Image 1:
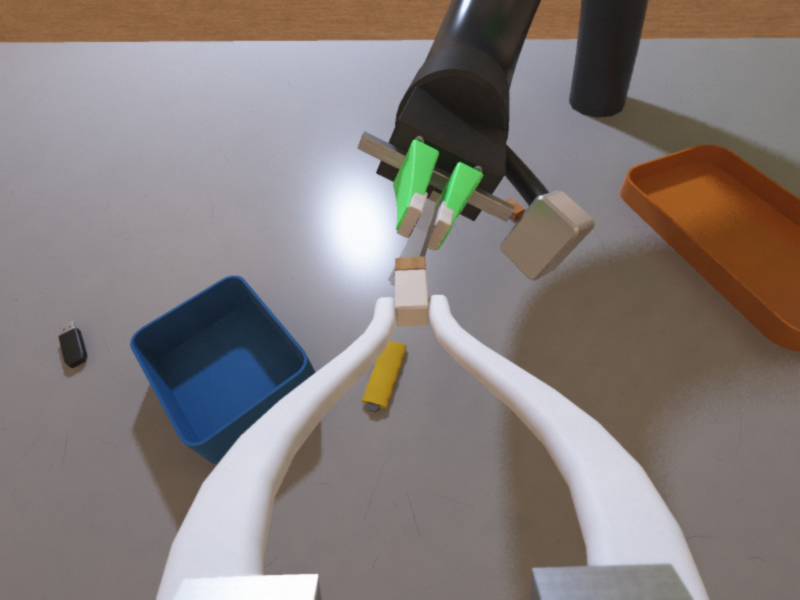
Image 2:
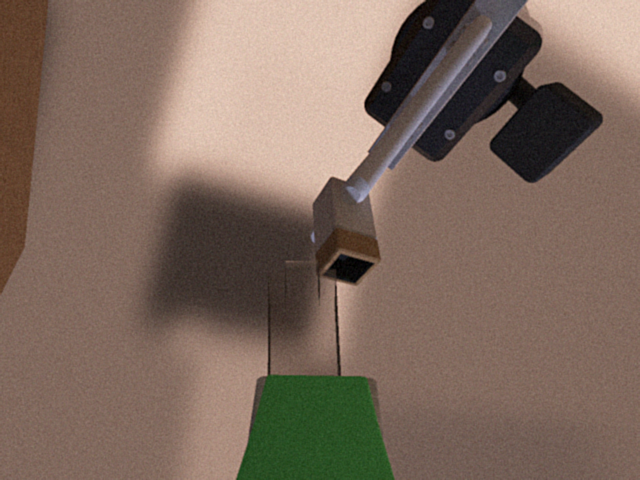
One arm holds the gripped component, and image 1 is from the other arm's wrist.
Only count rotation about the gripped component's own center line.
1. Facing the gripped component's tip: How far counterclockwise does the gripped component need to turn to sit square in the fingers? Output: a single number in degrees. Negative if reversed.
0

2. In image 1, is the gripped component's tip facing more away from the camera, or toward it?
Toward

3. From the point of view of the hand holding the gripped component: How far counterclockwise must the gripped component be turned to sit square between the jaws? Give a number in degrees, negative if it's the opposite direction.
0
